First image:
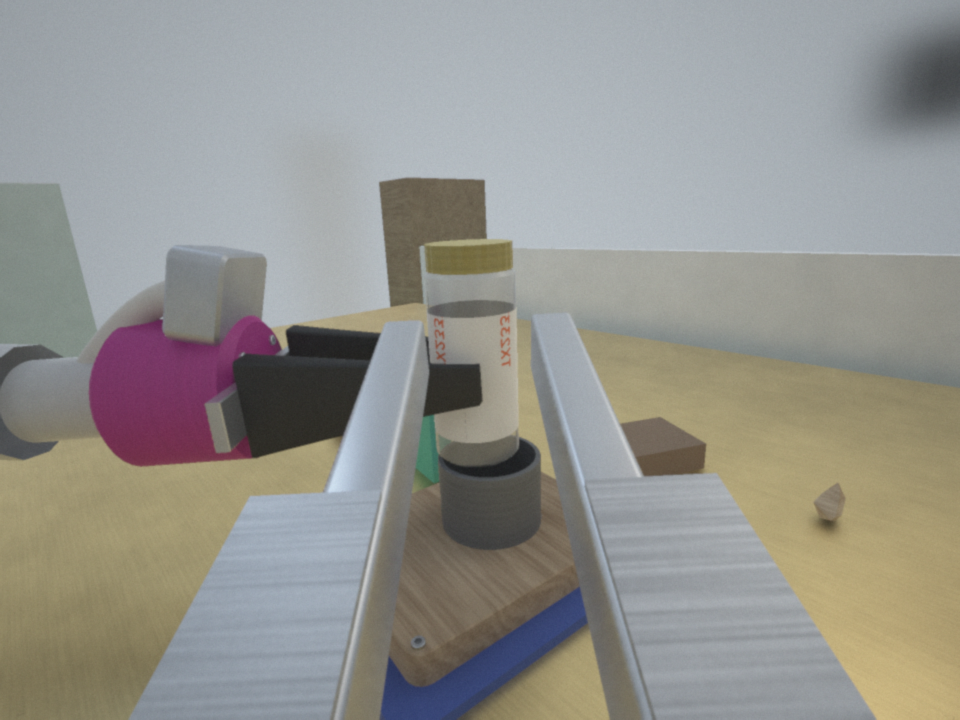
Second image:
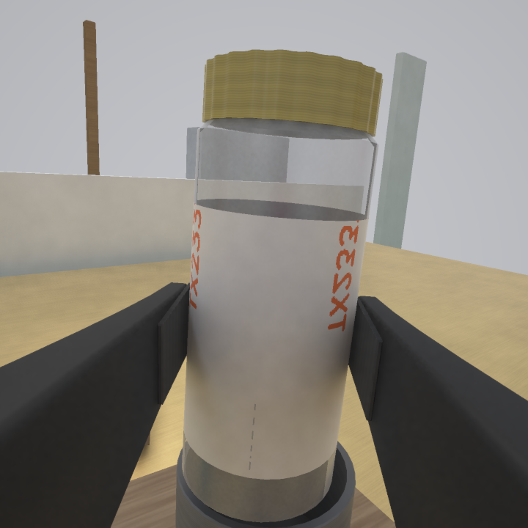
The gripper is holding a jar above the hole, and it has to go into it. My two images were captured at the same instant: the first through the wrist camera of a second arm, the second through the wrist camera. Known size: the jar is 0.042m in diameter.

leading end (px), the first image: (478, 448)
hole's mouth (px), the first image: (489, 454)
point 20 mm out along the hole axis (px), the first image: (487, 417)
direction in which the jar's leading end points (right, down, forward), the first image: [0.04, 0.95, 0.30]
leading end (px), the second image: (256, 466)
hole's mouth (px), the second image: (266, 460)
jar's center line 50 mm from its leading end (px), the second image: (272, 298)
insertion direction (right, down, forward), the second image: [-0.06, 0.97, 0.22]
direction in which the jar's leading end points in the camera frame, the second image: [-0.08, 0.97, 0.22]
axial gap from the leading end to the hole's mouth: 2 mm
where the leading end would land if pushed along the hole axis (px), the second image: (256, 472)
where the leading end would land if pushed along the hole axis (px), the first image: (478, 452)
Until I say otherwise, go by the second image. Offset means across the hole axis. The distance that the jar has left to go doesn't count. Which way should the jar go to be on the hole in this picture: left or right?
right
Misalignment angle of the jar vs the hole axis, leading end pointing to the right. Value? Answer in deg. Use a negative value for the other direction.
-1
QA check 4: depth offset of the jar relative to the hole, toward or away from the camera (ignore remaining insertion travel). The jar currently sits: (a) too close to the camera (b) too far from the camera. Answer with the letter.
a
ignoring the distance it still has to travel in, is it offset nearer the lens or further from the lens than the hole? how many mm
nearer the lens, 6 mm
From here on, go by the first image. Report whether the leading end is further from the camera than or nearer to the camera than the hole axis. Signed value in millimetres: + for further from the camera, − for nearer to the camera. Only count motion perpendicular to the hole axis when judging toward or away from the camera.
3
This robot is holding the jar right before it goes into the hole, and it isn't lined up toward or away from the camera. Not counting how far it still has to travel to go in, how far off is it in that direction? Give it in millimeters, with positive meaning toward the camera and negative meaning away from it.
-3 mm
